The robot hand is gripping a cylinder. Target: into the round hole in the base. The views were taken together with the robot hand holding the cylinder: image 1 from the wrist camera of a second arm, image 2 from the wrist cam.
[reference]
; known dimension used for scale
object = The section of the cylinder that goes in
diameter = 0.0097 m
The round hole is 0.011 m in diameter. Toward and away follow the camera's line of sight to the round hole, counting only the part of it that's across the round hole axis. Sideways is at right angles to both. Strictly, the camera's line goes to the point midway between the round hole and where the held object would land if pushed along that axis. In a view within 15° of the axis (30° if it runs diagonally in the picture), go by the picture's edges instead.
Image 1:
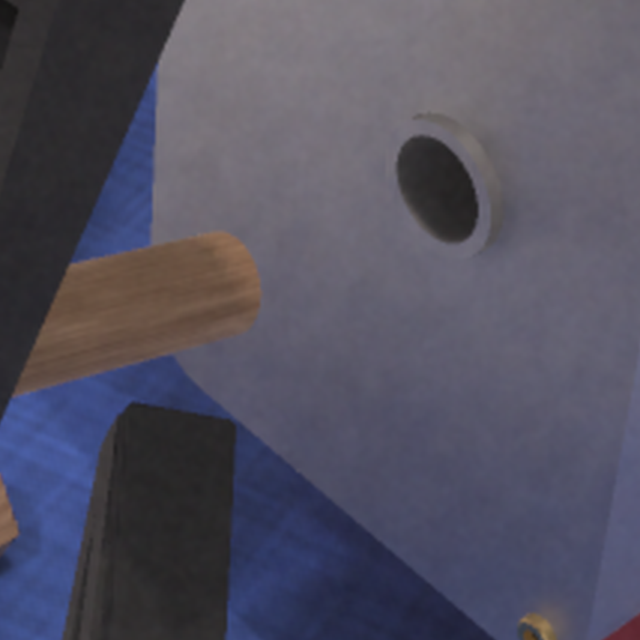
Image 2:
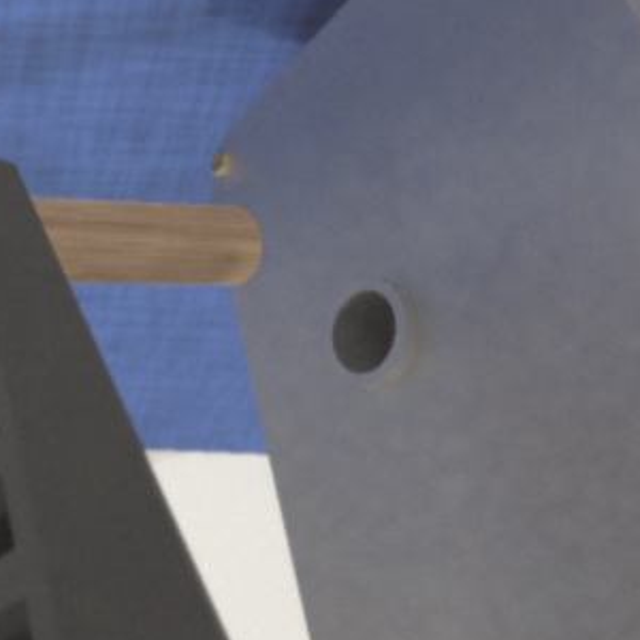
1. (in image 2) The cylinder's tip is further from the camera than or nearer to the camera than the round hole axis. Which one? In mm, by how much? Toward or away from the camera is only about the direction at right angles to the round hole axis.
Nearer, 1 mm
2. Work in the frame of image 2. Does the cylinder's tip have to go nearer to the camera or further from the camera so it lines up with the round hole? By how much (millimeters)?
Further, 1 mm
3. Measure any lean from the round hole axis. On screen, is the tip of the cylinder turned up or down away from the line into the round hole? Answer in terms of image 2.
up
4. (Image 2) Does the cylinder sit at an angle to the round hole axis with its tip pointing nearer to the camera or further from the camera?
Further
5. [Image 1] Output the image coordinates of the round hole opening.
x=436, y=189
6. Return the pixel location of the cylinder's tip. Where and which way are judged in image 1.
x=224, y=283
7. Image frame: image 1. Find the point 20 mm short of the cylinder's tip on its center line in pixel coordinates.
x=53, y=326
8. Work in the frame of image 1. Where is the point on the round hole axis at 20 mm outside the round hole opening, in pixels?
x=278, y=268
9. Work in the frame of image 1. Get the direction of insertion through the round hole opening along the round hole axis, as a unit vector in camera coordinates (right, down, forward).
[0.76, -0.28, 0.59]
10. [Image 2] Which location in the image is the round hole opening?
x=362, y=331
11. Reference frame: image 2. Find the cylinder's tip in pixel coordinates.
x=232, y=245
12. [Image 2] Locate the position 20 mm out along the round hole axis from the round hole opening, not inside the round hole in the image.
x=226, y=298
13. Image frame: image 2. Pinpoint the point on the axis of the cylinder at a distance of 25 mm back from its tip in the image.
x=55, y=240
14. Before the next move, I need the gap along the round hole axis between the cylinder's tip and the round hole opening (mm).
22 mm
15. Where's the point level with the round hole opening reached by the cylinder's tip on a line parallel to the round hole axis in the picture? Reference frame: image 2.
x=381, y=282
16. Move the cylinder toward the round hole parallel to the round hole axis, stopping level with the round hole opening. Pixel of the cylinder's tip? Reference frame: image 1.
x=395, y=199
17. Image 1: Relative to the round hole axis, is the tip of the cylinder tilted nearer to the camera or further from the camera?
Further
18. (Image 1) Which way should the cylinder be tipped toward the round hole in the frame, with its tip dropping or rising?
rising
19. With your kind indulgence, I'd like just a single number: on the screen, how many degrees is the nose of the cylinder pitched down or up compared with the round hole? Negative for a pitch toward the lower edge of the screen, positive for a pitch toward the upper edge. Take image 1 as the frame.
-9.0°
